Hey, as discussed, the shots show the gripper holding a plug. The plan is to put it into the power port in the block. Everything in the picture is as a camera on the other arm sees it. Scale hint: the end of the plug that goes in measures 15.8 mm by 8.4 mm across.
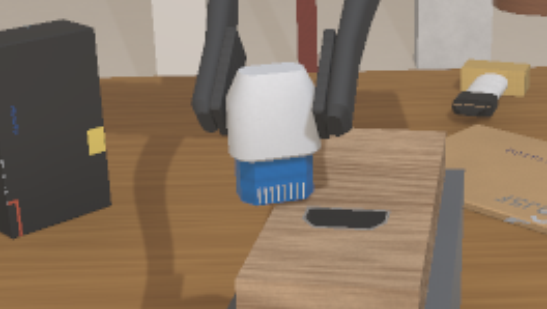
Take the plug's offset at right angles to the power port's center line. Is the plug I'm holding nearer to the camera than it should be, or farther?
It's farther than it should be.
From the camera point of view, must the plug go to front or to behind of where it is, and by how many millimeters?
To front, 10 mm
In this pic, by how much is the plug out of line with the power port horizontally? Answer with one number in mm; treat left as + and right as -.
+14 mm
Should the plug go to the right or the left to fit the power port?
It should go to the right.
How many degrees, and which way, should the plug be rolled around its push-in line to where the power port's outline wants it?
26° clockwise.
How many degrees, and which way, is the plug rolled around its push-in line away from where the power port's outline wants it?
26° counterclockwise.
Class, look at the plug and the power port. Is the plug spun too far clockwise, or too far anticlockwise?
anticlockwise
